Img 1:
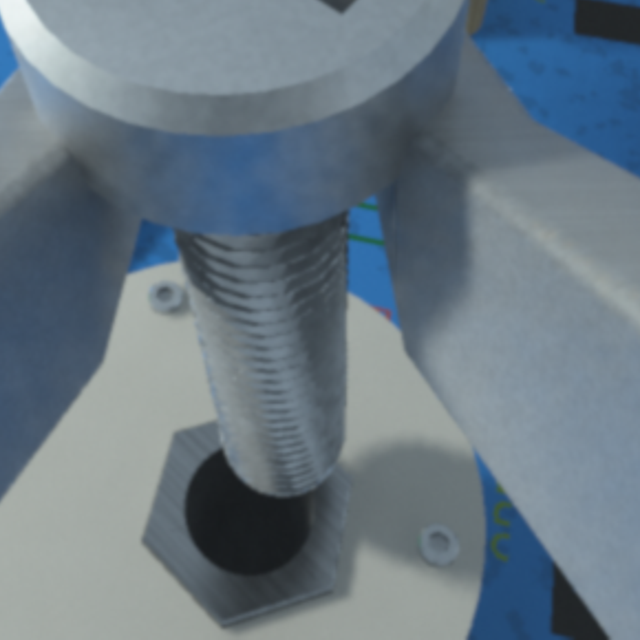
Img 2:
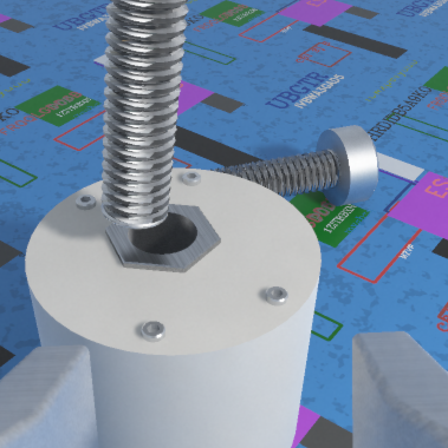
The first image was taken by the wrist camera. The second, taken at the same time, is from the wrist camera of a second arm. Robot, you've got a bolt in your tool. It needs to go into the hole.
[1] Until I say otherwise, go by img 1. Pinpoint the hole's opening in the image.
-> (249, 505)

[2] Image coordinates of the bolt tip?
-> (283, 433)

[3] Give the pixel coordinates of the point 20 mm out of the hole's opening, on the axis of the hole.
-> (251, 452)

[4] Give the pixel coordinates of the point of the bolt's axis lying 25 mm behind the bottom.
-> (277, 375)

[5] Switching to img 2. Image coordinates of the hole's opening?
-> (162, 232)

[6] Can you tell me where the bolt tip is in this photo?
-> (134, 211)

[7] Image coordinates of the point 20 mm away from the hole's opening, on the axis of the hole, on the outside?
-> (160, 177)

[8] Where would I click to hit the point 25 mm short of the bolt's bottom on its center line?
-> (139, 132)

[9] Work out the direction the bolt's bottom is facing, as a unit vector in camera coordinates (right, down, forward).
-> [-0.14, 0.77, 0.63]

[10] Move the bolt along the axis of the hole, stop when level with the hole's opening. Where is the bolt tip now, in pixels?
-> (136, 241)

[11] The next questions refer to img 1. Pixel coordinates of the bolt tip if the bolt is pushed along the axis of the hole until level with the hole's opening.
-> (281, 462)

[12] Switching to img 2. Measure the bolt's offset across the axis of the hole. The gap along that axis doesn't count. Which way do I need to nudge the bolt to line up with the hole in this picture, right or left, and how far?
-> Right, 8.0 mm

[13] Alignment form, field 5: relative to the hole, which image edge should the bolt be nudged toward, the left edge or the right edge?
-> Right edge

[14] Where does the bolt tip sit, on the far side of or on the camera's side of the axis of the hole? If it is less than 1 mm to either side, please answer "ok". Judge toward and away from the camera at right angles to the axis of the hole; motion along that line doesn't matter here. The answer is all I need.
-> camera's side

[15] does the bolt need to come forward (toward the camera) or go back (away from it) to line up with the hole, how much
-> back, 3.6 mm

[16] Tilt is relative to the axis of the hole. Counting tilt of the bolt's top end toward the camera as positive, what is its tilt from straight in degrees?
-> -3°

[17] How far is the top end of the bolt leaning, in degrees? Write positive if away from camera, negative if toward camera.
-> +3°

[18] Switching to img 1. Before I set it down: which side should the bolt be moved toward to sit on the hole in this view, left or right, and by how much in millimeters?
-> Left, 4.8 millimeters
